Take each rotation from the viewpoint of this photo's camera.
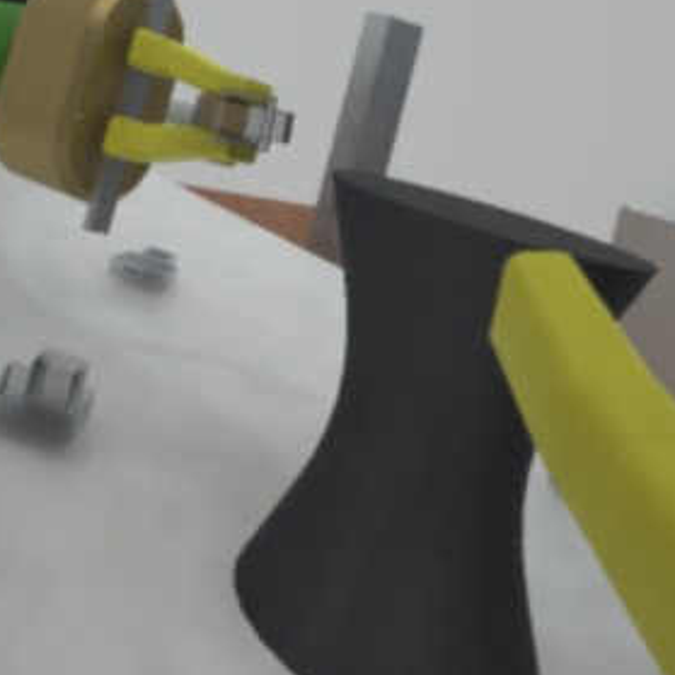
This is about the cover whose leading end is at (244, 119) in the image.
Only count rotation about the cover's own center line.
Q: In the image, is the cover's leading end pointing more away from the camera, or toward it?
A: toward

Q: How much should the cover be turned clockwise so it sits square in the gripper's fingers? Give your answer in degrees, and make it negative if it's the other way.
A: 4
